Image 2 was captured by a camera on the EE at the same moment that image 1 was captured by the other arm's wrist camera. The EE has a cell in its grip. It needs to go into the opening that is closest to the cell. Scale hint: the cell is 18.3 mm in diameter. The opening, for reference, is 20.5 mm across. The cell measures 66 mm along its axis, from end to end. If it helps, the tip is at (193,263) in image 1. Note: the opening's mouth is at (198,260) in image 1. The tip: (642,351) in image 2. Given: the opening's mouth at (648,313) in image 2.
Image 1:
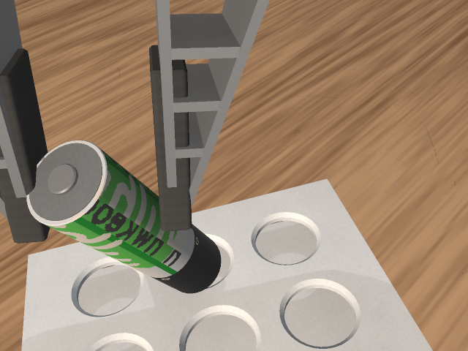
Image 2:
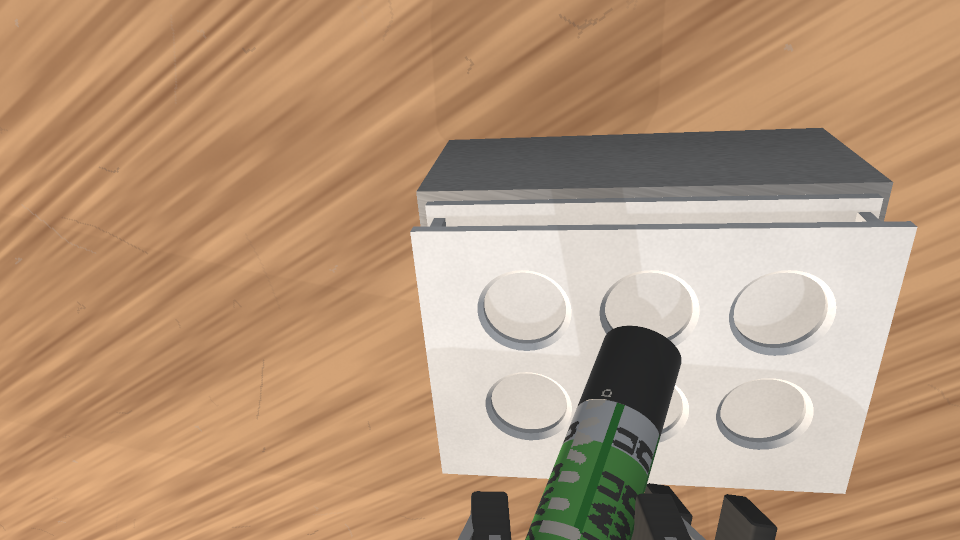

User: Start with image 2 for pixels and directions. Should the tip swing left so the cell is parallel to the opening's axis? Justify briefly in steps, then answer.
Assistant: Tip at (642,351)
30 mm back along its center line: (604,461)
If it were straight, that would be at (656,440)
The difference has a component of 56.3 px left
At about 5.12 px/mm, that's 56.3 / 5.12 = 11.0 mm
Its rear end leans asin(11.0 / 30) = 22° that way, so its tip points right
Answer: Yes

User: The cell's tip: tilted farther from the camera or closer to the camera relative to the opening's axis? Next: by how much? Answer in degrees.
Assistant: 15° closer

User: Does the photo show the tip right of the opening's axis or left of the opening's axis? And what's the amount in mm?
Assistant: 3.0 mm left

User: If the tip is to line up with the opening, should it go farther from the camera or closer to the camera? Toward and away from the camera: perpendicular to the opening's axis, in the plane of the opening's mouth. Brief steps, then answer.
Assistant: Image 2: tip at (642,351), opening at (648,313)
Image 1: tip at (193,263), opening at (198,260)
Let g be the gap along the axis, d the offset away from image 2's camera, and s the offset to the right in image 2
s ≈ -3.0 mm
In image 2 it looks 8.4 mm out along the axis: 0.53 g + 0.85 d + 0.02 s = 8.4
In image 1 it looks -0.6 mm out along the axis: 0.63 g - 0.76 d + 0.16 s = -0.6
Solving: g = 6.7 mm, d = 5.7 mm
Answer: Closer
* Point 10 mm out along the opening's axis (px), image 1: (194,240)
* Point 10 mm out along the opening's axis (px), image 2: (653,336)
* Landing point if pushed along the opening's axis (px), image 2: (639,335)
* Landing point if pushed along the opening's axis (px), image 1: (196,277)

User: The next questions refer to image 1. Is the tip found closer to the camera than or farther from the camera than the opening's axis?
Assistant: Closer

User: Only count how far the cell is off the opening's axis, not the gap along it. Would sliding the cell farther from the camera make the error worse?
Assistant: No

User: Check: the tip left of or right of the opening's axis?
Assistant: Left

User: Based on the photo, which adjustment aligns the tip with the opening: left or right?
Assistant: Right
